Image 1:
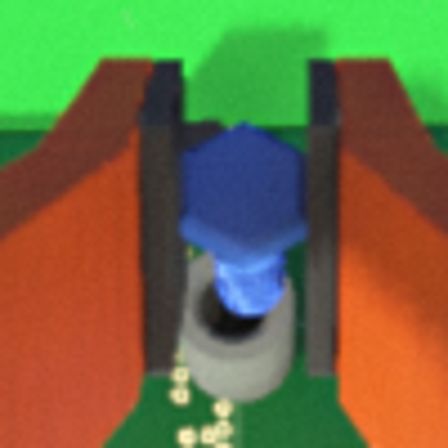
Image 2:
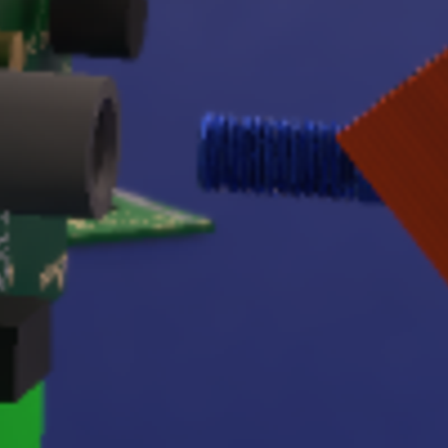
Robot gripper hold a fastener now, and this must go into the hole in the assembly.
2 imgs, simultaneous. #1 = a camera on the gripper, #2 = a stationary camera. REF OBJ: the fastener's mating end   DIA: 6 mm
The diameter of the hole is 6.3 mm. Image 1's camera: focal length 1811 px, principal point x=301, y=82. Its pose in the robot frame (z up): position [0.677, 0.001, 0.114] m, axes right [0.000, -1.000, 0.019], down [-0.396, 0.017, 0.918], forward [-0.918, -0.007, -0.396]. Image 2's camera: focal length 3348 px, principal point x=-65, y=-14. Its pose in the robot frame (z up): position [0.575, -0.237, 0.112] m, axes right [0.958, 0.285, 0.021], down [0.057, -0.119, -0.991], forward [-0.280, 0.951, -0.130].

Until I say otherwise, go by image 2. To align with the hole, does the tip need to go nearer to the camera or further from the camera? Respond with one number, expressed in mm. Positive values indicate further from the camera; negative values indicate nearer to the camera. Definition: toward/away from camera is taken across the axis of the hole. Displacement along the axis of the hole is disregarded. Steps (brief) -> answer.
Image 2: tip at x=204, y=152, hole at x=104, y=148
Image 1: tip at x=251, y=282, hole at x=233, y=302
Let g be the gap along the axis, d the offset away from image 2's camera, and s the offset downward in image 2
s ≈ -0.3 mm
In image 2 it looks 7.4 mm out along the axis: 0.97 g + 0.23 d = 7.4
In image 1 it looks 1.8 mm across the axis (right is positive): -0.96 d + 0.29 s = 1.8
Solving: g = 8.1 mm, d = -2.0 mm
=> +2.0

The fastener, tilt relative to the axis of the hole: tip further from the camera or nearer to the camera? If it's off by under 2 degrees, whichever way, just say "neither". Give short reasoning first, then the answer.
If it were straight, the fastener would be seen about 79° from end-on
It's seen about 79° from end-on
Its back end leans 79 - 79 = 0°
=> neither

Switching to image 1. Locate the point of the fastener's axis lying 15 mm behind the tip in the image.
x=246, y=226

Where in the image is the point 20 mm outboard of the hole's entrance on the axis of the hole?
x=225, y=232

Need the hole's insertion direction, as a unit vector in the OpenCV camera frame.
[0.00, 0.40, 0.92]

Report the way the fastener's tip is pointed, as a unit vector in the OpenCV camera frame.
[0.00, 0.40, 0.92]

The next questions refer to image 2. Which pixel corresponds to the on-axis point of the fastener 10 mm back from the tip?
x=337, y=161

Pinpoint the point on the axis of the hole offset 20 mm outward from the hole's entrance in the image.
x=366, y=167

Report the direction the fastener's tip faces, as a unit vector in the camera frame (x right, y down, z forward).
[-0.96, -0.06, 0.28]

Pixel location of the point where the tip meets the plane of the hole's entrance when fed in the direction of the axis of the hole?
x=99, y=144

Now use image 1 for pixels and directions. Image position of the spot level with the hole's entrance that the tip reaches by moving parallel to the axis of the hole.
x=254, y=309

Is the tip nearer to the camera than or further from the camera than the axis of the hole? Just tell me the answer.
Nearer
